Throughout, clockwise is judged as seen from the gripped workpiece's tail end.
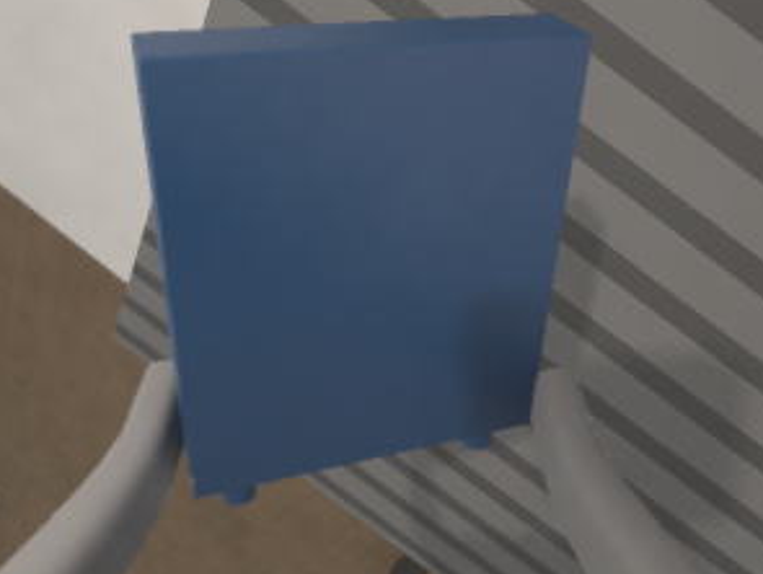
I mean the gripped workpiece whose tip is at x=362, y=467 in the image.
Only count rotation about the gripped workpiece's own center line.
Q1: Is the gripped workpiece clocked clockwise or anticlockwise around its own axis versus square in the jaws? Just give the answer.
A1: Anticlockwise
